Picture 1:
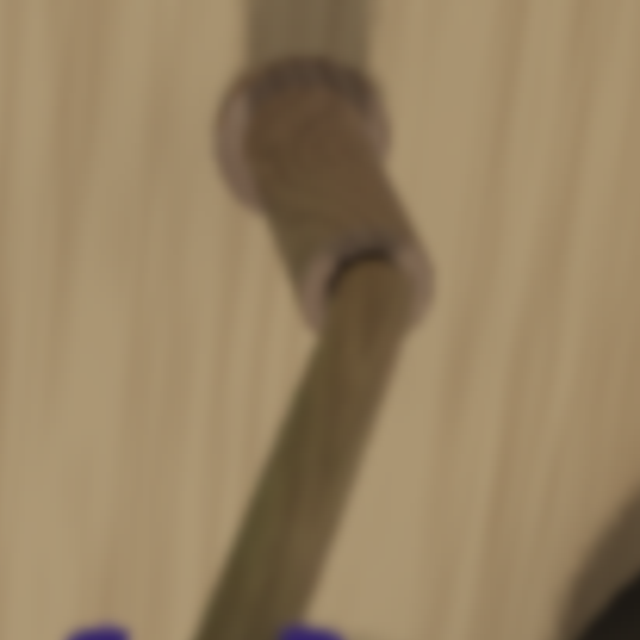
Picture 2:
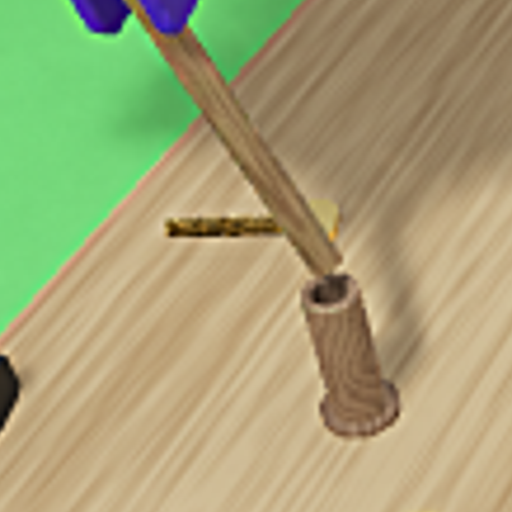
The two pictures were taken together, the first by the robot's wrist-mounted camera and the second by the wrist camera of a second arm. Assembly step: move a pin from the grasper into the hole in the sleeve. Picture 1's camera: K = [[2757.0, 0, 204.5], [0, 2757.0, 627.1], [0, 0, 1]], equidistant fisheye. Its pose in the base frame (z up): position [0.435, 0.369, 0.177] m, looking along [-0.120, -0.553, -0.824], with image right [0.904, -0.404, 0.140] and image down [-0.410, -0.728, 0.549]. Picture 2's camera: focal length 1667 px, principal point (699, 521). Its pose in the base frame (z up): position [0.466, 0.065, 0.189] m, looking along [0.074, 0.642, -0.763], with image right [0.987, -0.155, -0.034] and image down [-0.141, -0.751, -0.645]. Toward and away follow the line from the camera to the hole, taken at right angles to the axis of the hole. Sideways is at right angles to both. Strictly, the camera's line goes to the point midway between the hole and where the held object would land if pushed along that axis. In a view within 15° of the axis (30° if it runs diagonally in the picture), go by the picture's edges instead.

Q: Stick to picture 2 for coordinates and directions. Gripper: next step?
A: Tilt the pin's tail end 17° right and 12° towards the camera, pivoting on its leading end. Move the pin 0.7 mm left and 1.4 mm towards the camera. Then slide it straight in.
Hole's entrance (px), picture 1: (368, 293)
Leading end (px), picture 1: (377, 298)
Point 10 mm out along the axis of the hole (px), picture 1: (396, 360)
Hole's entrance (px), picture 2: (329, 290)
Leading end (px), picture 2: (327, 265)
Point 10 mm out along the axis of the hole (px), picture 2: (316, 242)
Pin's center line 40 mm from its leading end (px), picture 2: (184, 54)
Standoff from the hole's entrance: 3.9 mm
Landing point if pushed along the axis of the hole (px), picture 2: (332, 284)
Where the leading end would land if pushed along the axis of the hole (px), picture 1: (366, 273)
